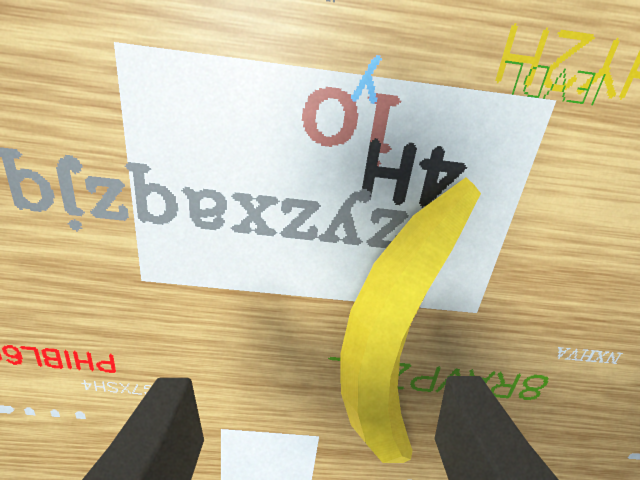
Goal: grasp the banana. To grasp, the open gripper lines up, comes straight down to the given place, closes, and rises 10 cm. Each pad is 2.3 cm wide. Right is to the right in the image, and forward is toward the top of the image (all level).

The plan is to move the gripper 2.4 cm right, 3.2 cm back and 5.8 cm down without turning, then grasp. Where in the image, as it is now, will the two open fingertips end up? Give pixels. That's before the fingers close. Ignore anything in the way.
(304, 347) and (440, 347)

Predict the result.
It's held firmly, and lifts cleanly.

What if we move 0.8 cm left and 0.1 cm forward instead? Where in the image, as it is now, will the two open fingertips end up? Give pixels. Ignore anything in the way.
(166, 409) and (408, 408)

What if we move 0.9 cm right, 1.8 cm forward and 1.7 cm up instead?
(199, 422) and (529, 420)

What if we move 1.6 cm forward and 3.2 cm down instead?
(223, 289) and (414, 288)

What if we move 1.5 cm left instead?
(137, 411) and (379, 410)

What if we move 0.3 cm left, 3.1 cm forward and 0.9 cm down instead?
(180, 288) and (434, 286)

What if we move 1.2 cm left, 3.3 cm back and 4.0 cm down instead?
(212, 382) and (365, 381)

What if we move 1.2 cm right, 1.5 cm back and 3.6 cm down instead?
(268, 356) and (434, 355)
